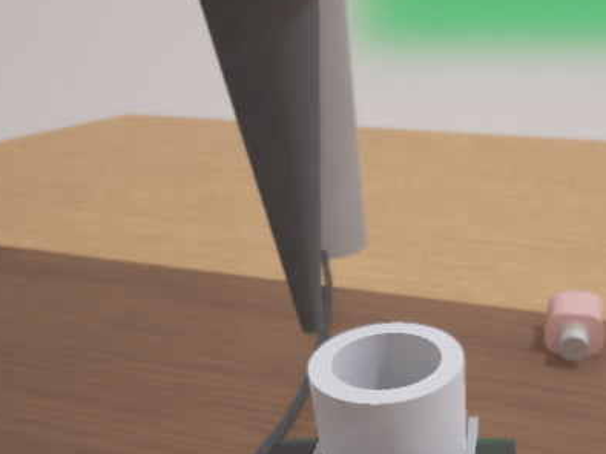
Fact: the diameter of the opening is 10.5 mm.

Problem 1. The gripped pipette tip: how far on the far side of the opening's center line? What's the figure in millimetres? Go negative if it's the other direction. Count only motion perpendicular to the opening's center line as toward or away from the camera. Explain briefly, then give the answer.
Leading end at (312, 328), opening at (387, 359)
Gap along the axis ≈ 4.8 mm
Pushed straight in, it lands at (319, 374)
Its miss has a component of 6.3 px nearer to the camera
Scale that way ≈ 5.54 px/mm
Offset = 6.3 / 5.54 = 1.1 mm
=> -1.1
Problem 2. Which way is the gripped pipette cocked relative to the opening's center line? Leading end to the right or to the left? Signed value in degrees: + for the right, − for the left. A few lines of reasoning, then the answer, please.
Leading end at (312, 328)
20 mm back along its center line: (274, 90)
If it were straight, that would be at (274, 90)
The difference has a component of 0.7 px to the right
At about 14.27 px/mm, that's 0.7 / 14.27 = 0.0 mm
Its tail end leans asin(0.0 / 20) = 0° that way
=> 0
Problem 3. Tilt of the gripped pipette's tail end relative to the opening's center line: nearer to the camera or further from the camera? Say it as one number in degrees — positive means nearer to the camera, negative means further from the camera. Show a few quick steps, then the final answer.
Leading end at (312, 328)
20 mm back along its center line: (274, 90)
If it were straight, that would be at (274, 90)
The difference has a component of 0.9 px nearer to the camera
At about 2.17 px/mm, that's 0.9 / 2.17 = 0.4 mm
Its tail end leans asin(0.4 / 20) = 1° that way, so its leading end points further from the camera
=> 1
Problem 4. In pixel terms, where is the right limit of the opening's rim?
(440, 352)
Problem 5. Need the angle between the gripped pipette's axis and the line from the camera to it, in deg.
61
